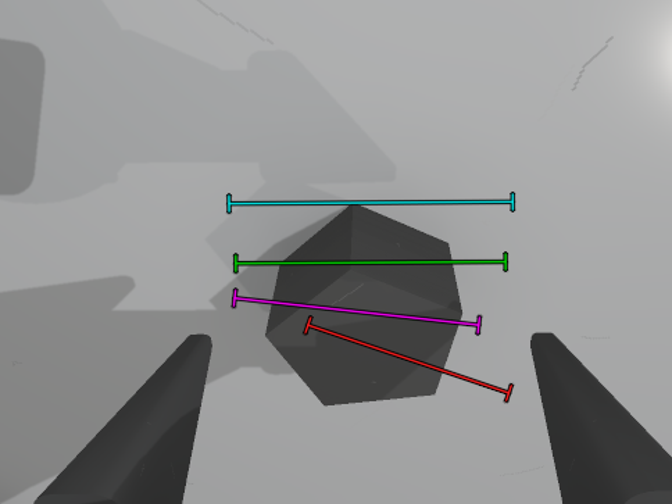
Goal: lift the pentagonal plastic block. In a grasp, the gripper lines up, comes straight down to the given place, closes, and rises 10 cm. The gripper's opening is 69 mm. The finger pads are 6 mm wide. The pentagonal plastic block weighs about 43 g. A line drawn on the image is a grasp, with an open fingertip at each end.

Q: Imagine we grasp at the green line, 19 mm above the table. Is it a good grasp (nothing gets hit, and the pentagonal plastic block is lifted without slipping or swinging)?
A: No
